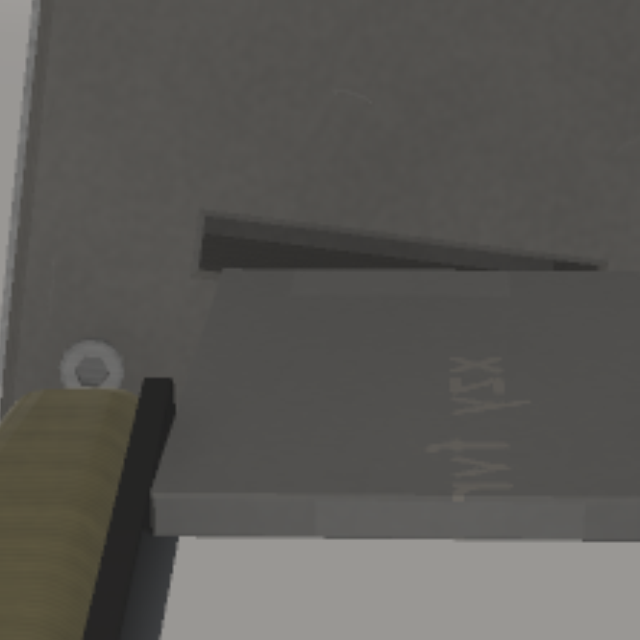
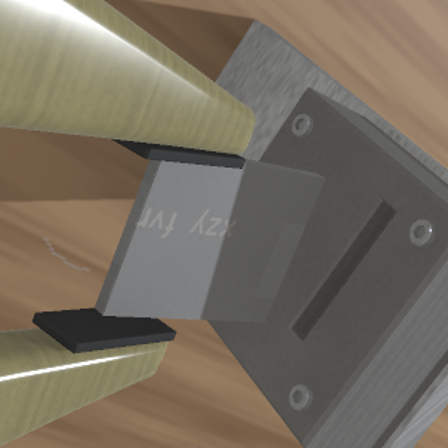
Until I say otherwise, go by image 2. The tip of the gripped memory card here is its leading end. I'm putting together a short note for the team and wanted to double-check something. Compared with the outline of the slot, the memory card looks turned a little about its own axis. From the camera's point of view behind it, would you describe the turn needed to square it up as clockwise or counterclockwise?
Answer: Clockwise
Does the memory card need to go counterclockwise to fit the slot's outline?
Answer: No
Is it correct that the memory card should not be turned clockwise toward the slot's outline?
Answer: No
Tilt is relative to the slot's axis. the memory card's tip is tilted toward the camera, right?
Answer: no
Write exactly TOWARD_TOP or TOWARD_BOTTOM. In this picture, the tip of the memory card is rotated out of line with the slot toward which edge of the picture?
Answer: TOWARD_TOP
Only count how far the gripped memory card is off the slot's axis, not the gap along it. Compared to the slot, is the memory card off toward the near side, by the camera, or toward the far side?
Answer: Toward the far side, 1 mm.
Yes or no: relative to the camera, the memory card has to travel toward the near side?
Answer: Yes
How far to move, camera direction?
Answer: 1 mm toward the camera.
